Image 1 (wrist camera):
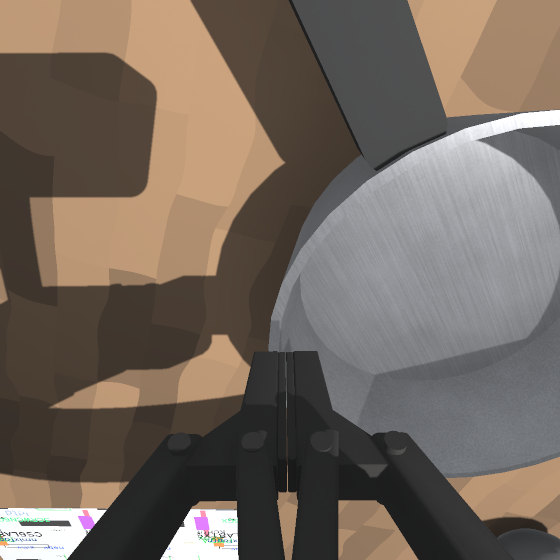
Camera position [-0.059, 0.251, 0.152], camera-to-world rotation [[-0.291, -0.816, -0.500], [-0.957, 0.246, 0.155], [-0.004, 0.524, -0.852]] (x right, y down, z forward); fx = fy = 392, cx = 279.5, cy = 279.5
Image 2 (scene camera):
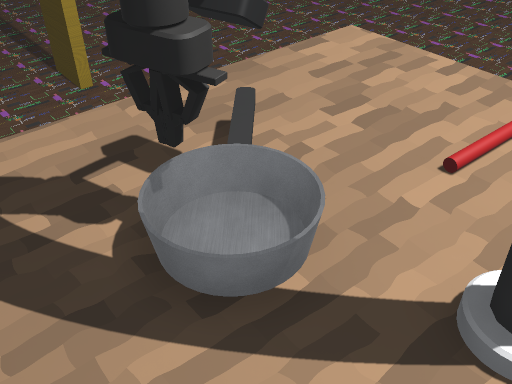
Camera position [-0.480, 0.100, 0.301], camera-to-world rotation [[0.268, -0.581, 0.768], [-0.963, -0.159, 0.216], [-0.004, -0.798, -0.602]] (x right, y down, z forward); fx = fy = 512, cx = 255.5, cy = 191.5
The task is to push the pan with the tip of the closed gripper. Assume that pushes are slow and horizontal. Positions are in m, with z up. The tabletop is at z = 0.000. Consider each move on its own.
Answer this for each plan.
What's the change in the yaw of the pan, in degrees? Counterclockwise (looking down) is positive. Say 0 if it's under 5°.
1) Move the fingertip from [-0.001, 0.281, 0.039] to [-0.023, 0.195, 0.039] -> -27
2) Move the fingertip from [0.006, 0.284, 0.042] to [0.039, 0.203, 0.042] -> -21
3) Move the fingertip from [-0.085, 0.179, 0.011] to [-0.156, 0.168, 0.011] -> -23
